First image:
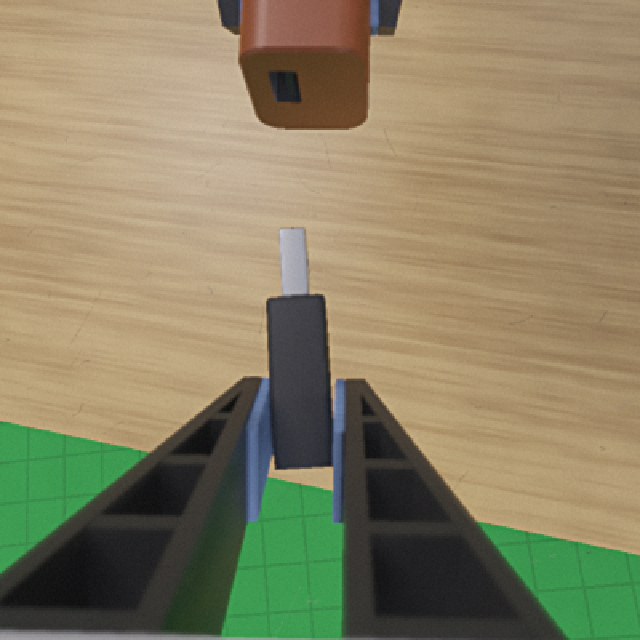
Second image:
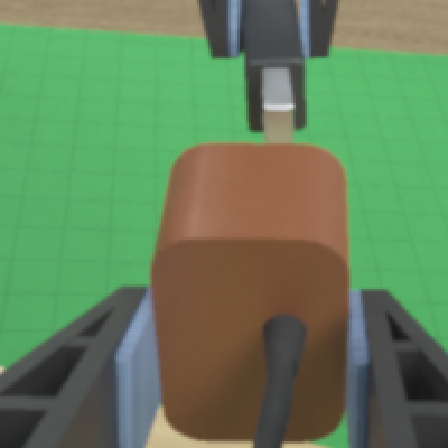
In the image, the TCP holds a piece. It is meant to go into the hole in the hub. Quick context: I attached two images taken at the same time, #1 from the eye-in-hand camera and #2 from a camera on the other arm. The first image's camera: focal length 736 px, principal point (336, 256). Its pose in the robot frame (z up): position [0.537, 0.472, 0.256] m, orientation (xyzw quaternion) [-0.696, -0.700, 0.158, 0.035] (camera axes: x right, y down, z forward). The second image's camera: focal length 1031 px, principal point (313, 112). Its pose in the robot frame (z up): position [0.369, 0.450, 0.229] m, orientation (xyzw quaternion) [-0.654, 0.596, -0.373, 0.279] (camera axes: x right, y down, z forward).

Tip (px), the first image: (294, 236)
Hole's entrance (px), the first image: (285, 87)
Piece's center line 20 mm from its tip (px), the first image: (299, 347)
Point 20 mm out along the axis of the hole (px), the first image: (281, 192)
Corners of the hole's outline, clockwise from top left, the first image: (267, 71), (296, 71), (302, 102), (275, 102)
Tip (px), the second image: (279, 139)
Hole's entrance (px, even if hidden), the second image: (289, 226)
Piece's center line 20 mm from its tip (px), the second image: (273, 74)
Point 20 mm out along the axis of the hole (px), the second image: (292, 140)
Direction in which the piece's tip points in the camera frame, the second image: [0.08, 0.54, -0.84]
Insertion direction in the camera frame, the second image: [-0.01, 0.54, -0.84]
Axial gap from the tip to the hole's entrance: 26.7 mm
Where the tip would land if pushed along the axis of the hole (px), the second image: (273, 251)
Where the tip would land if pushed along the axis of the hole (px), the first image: (299, 98)
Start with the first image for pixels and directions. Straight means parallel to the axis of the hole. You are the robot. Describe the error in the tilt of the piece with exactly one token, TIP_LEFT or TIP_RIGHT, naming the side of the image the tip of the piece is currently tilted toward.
TIP_LEFT
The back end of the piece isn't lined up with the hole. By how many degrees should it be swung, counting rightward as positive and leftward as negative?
-5°
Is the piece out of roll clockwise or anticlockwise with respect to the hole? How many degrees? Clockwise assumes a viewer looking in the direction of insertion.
1° clockwise
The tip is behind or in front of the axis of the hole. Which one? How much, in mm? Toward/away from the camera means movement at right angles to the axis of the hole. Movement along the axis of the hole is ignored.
4.1 mm behind
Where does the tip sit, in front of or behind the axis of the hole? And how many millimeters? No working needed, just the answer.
4.1 mm behind
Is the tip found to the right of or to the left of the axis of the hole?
Right
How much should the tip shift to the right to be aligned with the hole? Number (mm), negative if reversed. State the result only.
-2.5
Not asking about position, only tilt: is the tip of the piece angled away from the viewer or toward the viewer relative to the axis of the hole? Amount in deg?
1° away
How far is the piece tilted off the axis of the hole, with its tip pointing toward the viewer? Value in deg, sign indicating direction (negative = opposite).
-1
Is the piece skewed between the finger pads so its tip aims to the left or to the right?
Left
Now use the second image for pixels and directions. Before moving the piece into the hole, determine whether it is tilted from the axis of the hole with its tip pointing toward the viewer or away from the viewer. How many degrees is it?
0°
